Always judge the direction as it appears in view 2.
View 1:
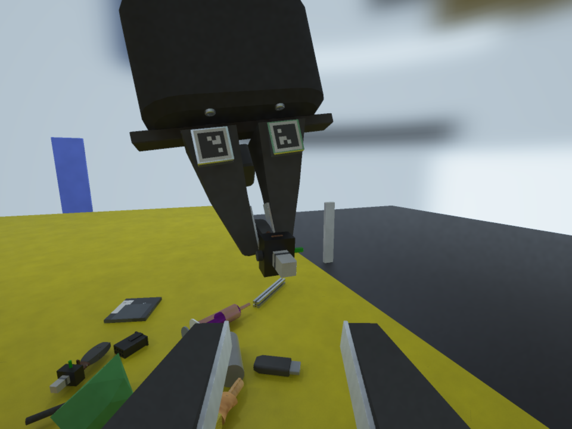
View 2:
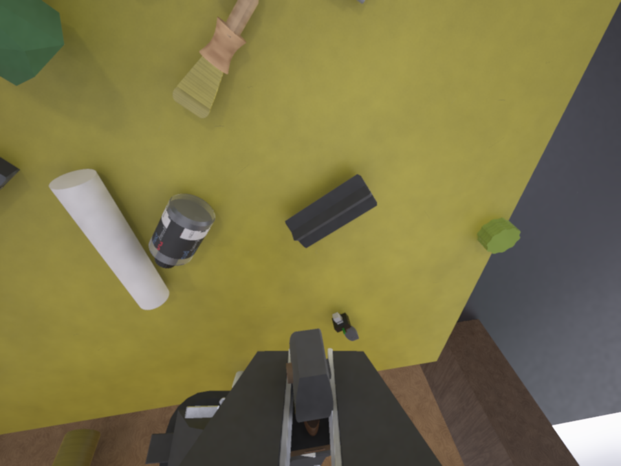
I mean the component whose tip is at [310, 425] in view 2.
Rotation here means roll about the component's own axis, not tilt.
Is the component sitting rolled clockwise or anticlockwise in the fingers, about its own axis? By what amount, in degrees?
Anticlockwise, 8°
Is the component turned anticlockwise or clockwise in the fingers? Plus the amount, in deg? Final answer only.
Anticlockwise, 8°
